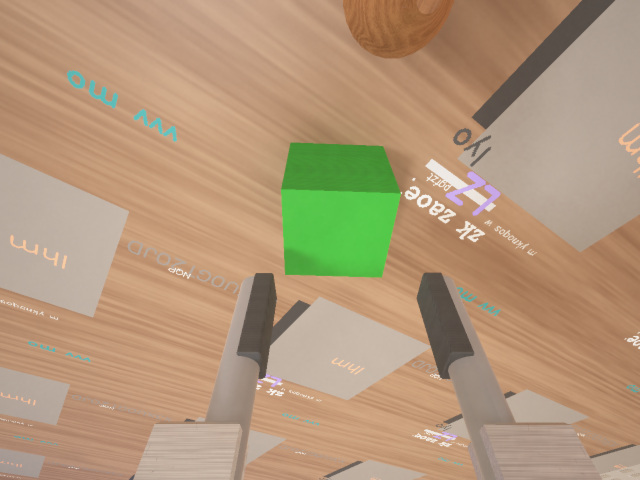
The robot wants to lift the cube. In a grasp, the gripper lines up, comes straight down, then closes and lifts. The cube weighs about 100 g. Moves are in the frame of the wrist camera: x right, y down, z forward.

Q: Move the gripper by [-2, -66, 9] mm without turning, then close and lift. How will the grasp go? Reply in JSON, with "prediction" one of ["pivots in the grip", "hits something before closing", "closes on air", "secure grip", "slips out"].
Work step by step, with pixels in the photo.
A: Open fingertips: [273, 137] and [407, 136]
Their height above the table: 19 mm
Way in: clear.
Between the pads: nothing. They close 3 mm to the side of it.
Answer: {"prediction": "closes on air"}
